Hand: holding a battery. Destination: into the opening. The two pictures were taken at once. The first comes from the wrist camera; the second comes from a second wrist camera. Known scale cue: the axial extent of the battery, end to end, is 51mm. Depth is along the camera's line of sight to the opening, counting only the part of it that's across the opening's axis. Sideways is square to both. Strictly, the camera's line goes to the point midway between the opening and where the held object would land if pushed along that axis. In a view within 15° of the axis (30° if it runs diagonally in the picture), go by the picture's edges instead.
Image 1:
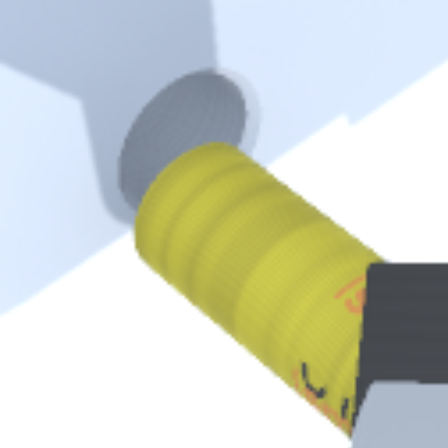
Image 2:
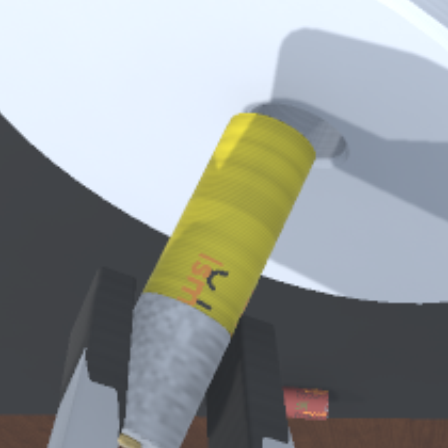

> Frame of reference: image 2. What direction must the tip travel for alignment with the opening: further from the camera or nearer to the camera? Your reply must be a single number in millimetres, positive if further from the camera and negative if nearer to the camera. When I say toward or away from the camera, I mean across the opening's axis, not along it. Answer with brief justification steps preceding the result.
Image 2: tip at (273, 138), opening at (298, 136)
Image 1: tip at (191, 205), opening at (191, 145)
Let g be the gap along the axis, d the offset away from image 2's camera, and s the offset to the right in image 2
s ≈ -3.4 mm
In image 2 it looks 1.8 mm out along the axis: 0.88 g + 0.47 d + 0.01 s = 1.8
In image 1 it looks 4.5 mm across the axis (down is positive): -0.87 d - 0.5 s = 4.5
Solving: g = 3.8 mm, d = -3.2 mm
Answer: 3.2
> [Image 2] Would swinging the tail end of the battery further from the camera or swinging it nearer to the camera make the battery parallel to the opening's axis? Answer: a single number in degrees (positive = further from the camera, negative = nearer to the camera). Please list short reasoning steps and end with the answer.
If it were straight, the battery would be seen about 63° from end-on
It's seen about 65° from end-on
Its tail end leans 65 - 63 = 2° further from the camera, so its tip points nearer to the camera
Answer: -2
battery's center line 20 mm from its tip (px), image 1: (328, 315)
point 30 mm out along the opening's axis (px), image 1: (392, 312)
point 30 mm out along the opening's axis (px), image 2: (221, 302)
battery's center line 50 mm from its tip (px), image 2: (127, 436)
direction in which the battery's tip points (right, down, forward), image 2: [0.44, -0.86, 0.27]
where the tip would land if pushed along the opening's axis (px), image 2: (282, 118)
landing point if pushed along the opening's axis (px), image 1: (169, 186)
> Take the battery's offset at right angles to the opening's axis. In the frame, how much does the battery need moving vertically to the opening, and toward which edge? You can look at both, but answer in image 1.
4.5 mm, toward the top edge
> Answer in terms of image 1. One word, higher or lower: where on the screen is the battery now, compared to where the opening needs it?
lower
